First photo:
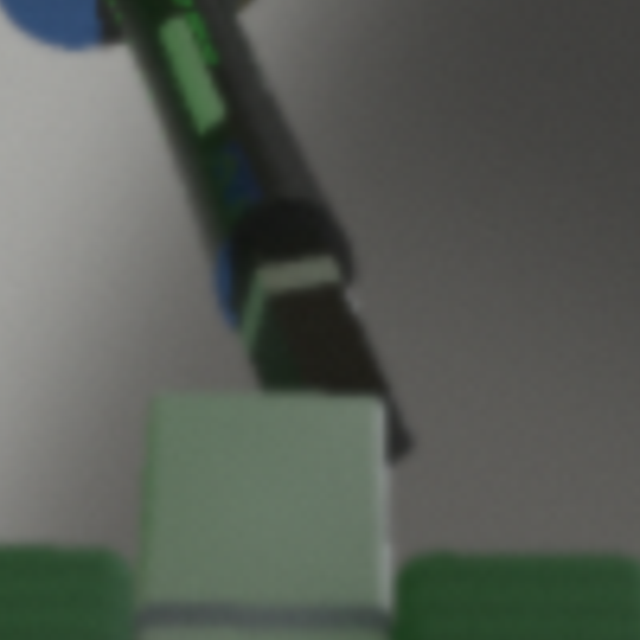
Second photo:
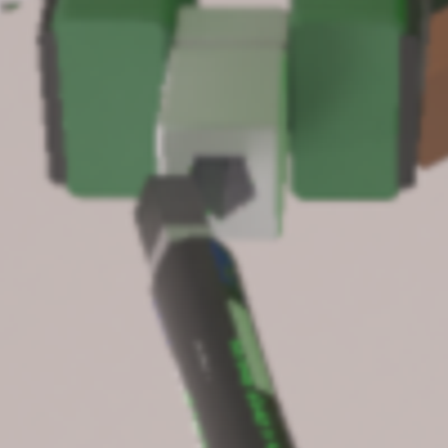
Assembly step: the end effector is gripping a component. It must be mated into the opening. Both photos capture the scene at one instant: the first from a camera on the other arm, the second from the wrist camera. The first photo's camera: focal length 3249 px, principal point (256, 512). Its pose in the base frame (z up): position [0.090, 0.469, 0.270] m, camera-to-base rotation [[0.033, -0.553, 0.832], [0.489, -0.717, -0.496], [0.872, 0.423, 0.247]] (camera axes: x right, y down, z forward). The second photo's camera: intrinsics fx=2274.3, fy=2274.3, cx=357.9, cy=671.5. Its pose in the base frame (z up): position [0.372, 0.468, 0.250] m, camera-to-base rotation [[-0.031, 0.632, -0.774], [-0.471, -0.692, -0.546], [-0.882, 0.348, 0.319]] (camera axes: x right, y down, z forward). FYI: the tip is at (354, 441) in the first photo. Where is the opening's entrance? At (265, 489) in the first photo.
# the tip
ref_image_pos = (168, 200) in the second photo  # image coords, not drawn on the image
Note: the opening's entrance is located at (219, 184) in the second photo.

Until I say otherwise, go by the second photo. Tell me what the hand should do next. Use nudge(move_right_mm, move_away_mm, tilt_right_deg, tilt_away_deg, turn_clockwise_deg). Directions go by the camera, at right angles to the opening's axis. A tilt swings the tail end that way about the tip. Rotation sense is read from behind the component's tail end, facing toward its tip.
nudge(3.8, -0.3, -12, 3, -5)
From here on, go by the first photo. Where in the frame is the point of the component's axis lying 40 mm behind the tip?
(183, 33)
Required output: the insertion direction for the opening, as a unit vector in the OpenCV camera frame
[-0.01, 0.56, -0.83]
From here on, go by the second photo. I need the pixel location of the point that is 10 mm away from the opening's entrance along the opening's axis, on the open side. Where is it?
(212, 244)
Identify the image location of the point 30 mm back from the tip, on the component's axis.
(230, 394)
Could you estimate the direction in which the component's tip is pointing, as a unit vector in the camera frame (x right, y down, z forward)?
[-0.21, -0.60, 0.77]
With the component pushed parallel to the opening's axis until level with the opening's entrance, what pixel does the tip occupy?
(171, 181)
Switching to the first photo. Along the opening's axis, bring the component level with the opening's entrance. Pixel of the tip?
(355, 485)
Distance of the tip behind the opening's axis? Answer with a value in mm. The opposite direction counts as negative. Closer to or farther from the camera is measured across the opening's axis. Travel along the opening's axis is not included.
-0.2
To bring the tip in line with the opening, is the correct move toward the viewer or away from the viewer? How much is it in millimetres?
away, 0.2 mm
